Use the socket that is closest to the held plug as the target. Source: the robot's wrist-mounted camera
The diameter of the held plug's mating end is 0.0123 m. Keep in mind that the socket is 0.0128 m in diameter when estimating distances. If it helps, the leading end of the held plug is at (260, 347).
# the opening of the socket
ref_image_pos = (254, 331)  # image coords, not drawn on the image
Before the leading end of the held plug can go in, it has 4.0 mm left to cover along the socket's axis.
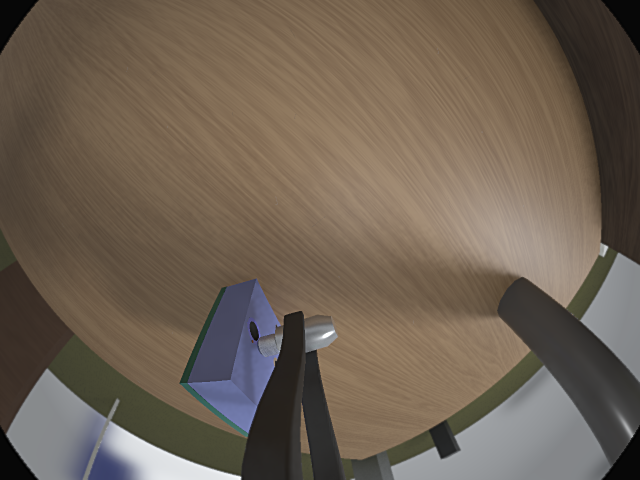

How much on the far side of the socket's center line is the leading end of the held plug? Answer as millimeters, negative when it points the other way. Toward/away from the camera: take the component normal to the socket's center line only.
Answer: -6.1

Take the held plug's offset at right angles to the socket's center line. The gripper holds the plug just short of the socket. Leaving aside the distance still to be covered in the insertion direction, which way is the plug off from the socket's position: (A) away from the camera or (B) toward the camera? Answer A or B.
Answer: B
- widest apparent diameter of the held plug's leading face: 14 px
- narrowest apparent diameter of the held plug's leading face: 6 px
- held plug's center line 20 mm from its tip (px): (291, 339)
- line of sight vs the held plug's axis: 65 degrees
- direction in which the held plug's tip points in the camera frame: [-0.94, 0.34, 0.04]
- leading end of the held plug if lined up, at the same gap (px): (260, 329)
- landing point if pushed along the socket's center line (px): (254, 348)
